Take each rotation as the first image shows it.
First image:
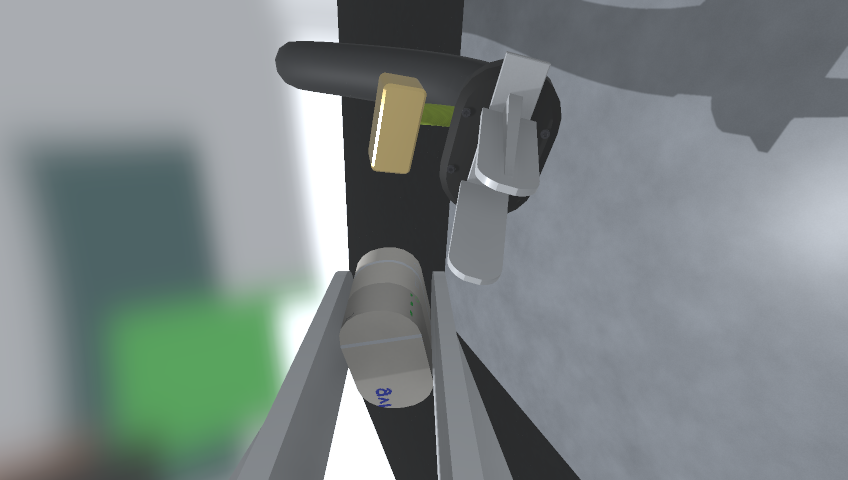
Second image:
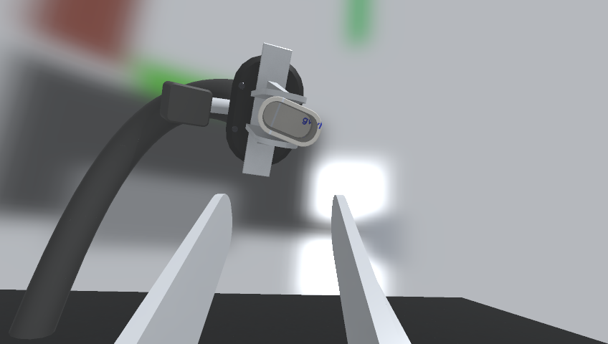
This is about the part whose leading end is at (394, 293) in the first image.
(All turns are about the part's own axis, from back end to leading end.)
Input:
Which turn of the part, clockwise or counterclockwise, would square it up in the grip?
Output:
Clockwise
